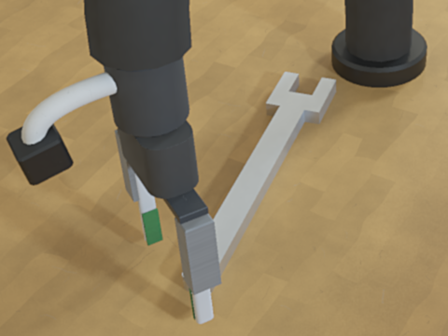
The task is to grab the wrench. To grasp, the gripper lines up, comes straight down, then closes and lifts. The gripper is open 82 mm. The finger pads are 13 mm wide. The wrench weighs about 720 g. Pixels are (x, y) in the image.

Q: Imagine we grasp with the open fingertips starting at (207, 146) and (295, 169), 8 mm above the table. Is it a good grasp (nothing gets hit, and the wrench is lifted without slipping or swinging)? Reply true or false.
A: true
